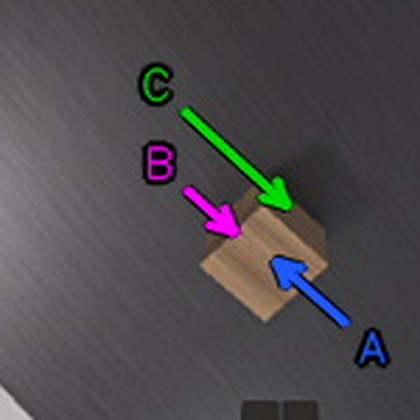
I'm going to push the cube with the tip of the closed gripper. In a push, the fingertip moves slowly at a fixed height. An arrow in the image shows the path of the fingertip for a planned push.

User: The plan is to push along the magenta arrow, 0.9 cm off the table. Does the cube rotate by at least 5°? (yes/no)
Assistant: yes
